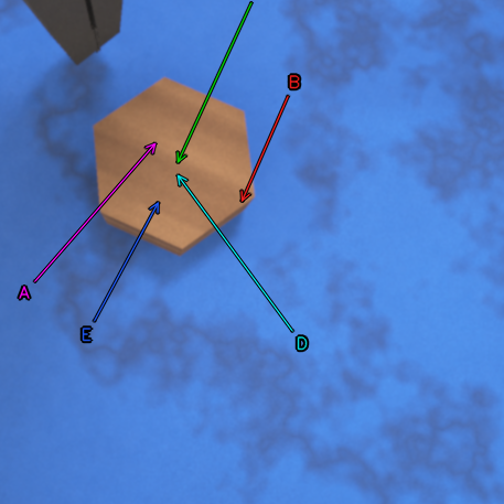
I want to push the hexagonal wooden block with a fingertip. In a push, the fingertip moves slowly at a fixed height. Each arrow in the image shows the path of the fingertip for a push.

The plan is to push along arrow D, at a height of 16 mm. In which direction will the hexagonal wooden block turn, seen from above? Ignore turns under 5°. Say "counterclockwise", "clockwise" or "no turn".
no turn
